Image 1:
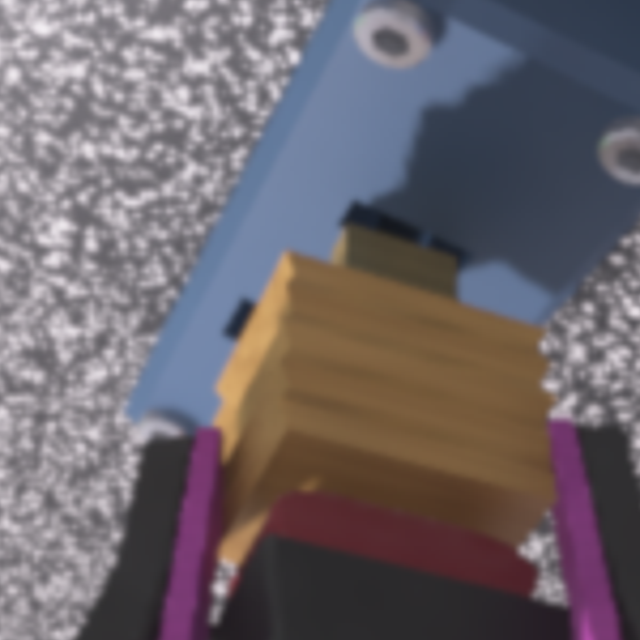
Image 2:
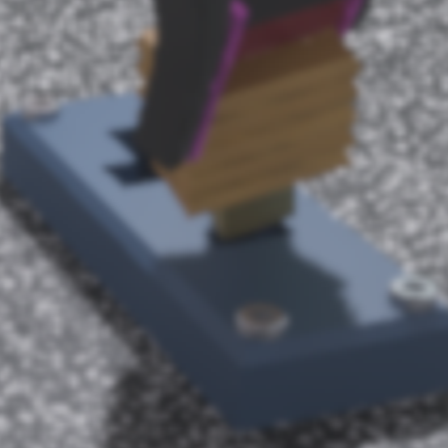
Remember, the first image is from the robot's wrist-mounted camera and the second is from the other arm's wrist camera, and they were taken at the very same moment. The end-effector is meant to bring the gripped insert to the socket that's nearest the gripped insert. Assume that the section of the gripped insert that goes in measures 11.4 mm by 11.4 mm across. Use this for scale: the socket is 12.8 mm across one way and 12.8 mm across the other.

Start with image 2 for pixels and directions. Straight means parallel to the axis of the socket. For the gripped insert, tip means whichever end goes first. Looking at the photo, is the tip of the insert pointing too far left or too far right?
It's pointing too far right.
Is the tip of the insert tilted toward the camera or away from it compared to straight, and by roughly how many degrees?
Away from the camera, 20°
